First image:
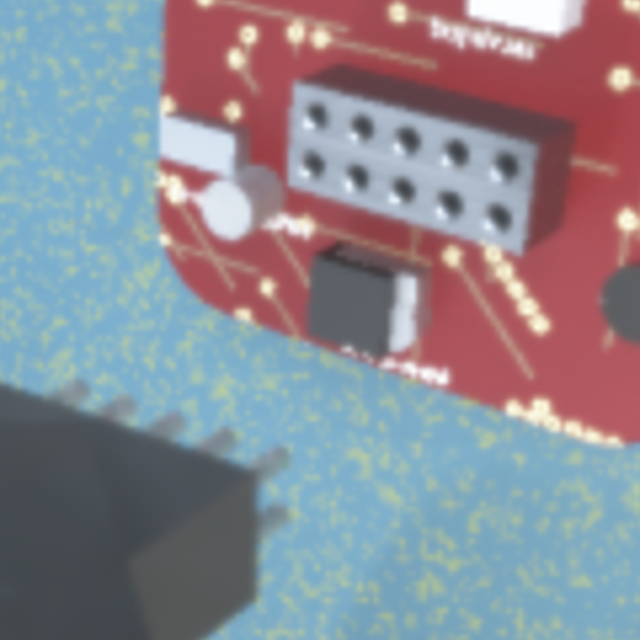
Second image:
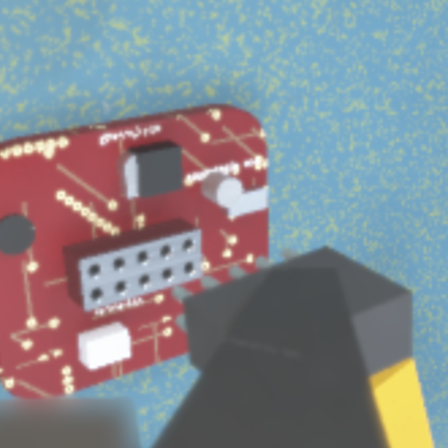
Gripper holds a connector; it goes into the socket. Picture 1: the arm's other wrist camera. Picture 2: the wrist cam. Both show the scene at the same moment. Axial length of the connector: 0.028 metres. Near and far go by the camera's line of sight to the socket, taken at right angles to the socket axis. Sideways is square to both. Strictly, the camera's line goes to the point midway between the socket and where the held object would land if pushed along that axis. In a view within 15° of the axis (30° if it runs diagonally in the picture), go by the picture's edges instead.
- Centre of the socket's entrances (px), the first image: (404, 166)
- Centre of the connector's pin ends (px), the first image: (177, 449)
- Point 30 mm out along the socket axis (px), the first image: (218, 264)
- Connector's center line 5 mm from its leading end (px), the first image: (139, 473)
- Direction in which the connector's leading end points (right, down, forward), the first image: [0.63, -0.35, 0.70]
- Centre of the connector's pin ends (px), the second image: (234, 285)
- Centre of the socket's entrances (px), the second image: (144, 269)
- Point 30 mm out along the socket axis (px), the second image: (224, 328)
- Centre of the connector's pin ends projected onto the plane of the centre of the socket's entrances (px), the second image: (125, 212)
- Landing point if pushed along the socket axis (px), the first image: (418, 296)
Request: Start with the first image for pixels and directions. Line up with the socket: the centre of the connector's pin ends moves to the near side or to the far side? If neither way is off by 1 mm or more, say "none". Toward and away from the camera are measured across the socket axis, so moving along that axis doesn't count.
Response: Near side
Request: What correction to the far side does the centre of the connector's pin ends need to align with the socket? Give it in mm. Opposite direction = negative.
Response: -6.2
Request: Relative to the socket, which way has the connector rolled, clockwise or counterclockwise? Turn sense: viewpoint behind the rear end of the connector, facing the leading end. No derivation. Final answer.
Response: Counterclockwise
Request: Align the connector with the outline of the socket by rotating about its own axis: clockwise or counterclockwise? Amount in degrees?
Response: Clockwise, 3°
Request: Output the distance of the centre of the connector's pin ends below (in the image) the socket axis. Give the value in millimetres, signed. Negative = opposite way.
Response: 11.5
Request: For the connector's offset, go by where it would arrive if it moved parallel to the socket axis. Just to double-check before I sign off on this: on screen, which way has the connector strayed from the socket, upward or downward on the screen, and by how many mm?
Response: Downward, 11.5 mm
